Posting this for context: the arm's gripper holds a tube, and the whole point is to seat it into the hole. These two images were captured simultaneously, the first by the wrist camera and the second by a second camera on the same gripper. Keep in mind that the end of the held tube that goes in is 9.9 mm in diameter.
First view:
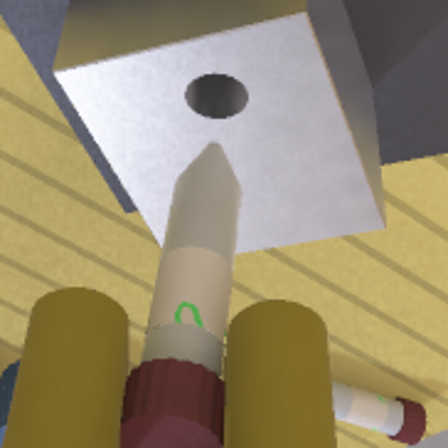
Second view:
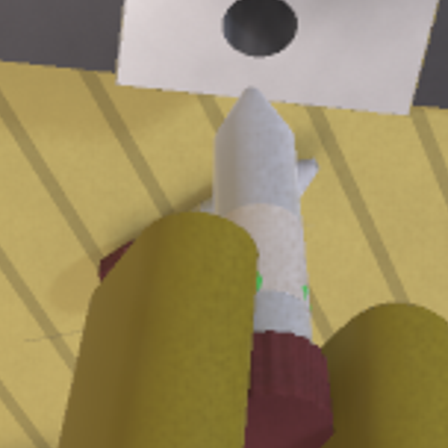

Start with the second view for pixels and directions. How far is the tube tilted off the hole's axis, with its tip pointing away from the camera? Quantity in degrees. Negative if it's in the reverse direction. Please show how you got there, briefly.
If it were straight, the tube would be seen about 37° from end-on
It's seen about 42° from end-on
Its tail end leans 42 - 37 = 5° farther from the camera, so its tip points closer to the camera
Answer: -5
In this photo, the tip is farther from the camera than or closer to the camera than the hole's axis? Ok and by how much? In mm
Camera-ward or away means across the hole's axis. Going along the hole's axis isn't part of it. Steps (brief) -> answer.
The second view: tip at (251, 94), hole at (259, 25)
The first view: tip at (214, 147), hole at (216, 96)
Let g be the gap along the axis, d the offset away from the second view's camera, and s the offset to the right in the second view
s ≈ -1.3 mm
In the second view it looks 8.7 mm out along the axis: 0.55 g + 0.84 d + 0.01 s = 8.7
In the first view it looks 7.7 mm out along the axis: 0.71 g - 0.6 d + 0.37 s = 7.7
Solving: g = 13.1 mm, d = 1.8 mm
Answer: 1.8 mm farther
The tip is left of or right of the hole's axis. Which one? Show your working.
Tip at (251, 94), hole at (259, 25)
Gap along the axis ≈ 13.1 mm
Pushed straight in, it lands at (250, 37)
Its miss has a component of 9.7 px left
Scale that way ≈ 7.28 px/mm
Offset = 9.7 / 7.28 = 1.3 mm
Answer: left
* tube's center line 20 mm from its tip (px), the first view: (198, 251)
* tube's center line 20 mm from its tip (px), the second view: (257, 211)
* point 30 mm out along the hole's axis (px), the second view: (264, 169)
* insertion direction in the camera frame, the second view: [-0.04, -0.49, 0.87]
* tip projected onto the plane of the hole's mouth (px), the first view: (218, 86)
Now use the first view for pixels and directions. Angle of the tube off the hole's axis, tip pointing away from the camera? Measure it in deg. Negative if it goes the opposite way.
4
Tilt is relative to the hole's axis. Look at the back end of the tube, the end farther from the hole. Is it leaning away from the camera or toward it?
Toward it
